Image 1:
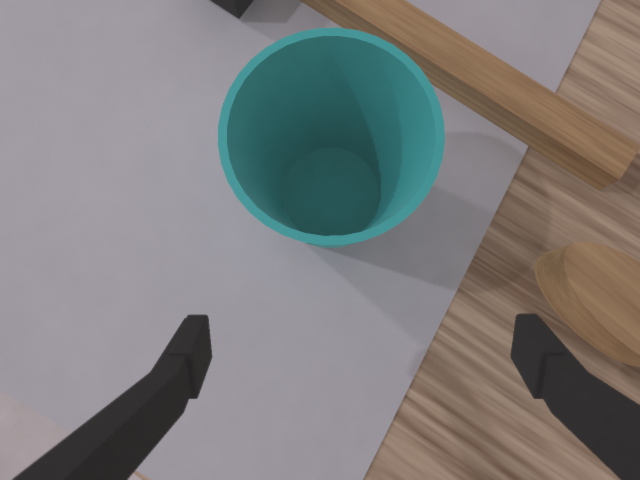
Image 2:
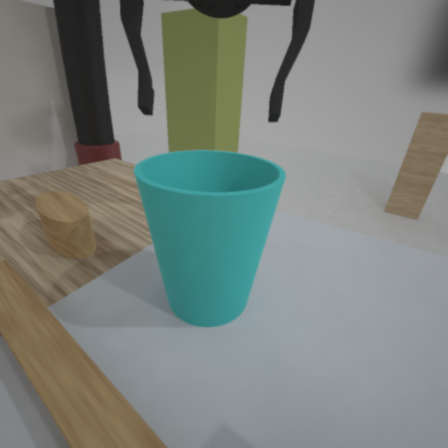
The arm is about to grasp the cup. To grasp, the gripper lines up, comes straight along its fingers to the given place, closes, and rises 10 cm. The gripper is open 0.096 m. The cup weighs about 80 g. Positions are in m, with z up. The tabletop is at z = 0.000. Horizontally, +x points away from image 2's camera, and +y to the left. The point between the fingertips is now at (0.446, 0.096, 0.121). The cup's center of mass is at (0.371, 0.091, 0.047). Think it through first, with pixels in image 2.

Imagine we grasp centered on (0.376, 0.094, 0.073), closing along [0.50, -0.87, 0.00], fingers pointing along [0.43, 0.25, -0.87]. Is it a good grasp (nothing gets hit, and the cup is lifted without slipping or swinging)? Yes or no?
Open fingertips: (129, 219) and (264, 194)
Their height above the table: 0.073 m
Way in: clear.
The fingers overlap it by 0.035 m from their tips.
Width at the pads: 0.083 m
Once gripped, the pads press on it about 10° from head-on.
Weight: about 80 g
Center of mass: (209, 243)
The pads can hold that.
Answer: Yes
